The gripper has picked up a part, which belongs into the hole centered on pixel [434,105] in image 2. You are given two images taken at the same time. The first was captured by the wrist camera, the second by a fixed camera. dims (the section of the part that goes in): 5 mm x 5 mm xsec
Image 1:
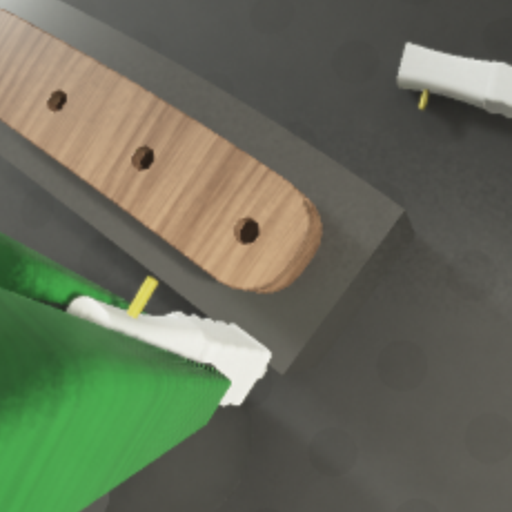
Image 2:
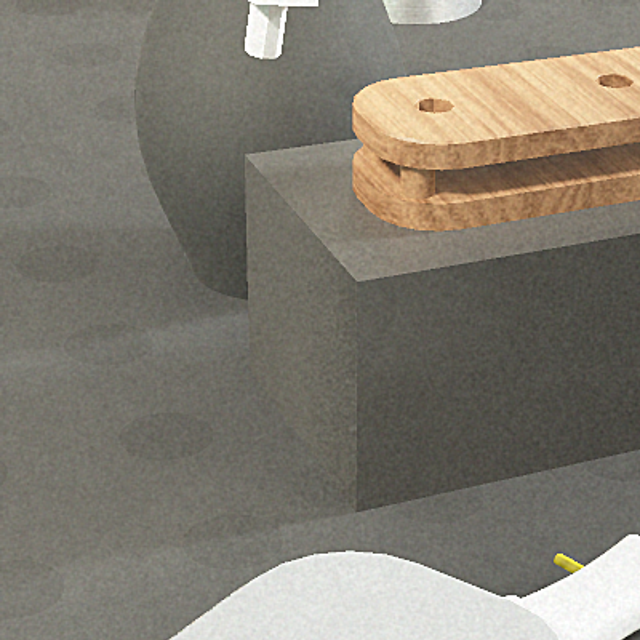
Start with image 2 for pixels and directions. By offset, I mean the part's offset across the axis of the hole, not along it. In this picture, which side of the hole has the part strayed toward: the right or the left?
It has strayed toward the left.
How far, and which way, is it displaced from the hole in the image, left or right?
26 mm left
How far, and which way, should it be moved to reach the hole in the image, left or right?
26 mm right
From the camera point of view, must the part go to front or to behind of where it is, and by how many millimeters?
To front, 12 mm
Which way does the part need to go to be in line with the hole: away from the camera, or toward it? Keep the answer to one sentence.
It needs to go toward the camera.
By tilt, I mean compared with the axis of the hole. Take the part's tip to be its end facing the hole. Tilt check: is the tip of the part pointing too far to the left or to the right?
left
